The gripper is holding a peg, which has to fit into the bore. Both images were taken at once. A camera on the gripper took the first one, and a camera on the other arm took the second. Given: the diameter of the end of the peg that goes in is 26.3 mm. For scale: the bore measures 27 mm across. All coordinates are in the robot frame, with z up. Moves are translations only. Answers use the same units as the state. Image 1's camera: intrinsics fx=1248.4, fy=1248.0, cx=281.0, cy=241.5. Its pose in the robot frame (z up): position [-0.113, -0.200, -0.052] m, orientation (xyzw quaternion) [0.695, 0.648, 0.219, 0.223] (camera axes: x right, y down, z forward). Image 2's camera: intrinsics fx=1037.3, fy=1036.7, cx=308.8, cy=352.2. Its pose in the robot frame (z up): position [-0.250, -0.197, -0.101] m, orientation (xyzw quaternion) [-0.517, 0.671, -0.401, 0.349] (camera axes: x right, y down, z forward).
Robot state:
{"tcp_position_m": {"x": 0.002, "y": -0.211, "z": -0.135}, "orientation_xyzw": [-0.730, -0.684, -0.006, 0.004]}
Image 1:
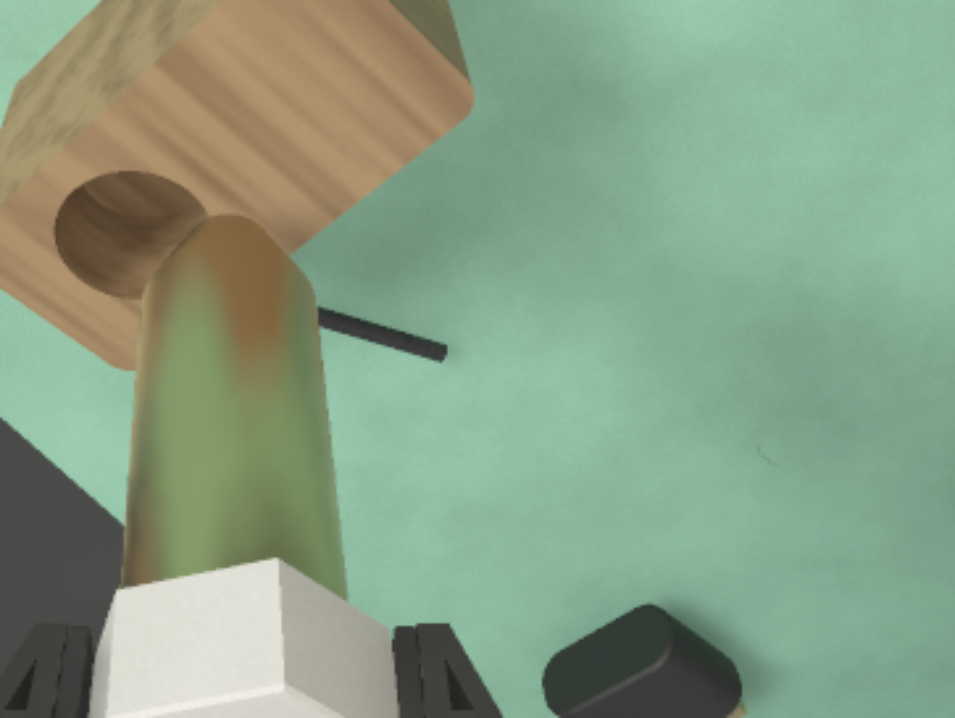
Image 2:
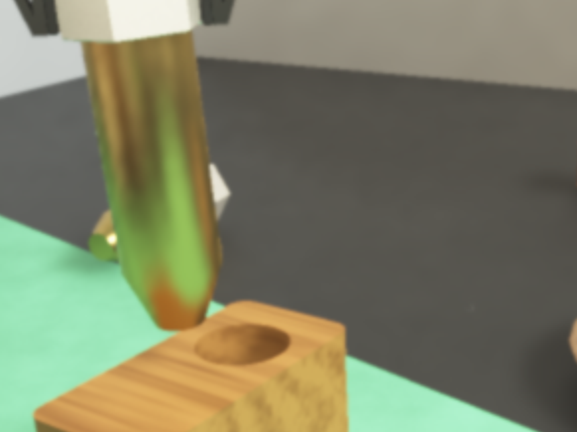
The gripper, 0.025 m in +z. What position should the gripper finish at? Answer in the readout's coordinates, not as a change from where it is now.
{"x": 0.002, "y": -0.211, "z": -0.110}
